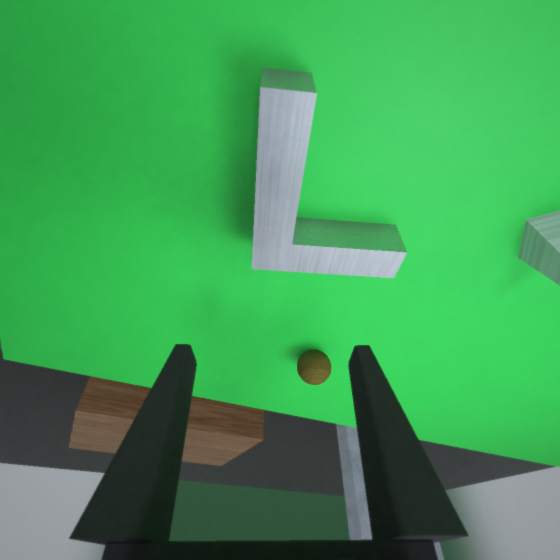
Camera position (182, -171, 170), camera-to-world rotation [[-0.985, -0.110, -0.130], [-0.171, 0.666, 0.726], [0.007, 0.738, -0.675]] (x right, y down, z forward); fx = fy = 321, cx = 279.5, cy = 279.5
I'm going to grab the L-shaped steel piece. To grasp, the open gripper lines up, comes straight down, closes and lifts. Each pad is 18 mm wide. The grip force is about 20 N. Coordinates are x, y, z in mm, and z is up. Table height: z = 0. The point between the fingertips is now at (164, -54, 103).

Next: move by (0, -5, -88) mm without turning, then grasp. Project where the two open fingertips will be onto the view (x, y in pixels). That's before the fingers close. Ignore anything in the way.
(219, 215) and (330, 217)

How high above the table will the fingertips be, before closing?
15 mm

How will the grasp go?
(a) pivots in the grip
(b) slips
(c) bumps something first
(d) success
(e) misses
d
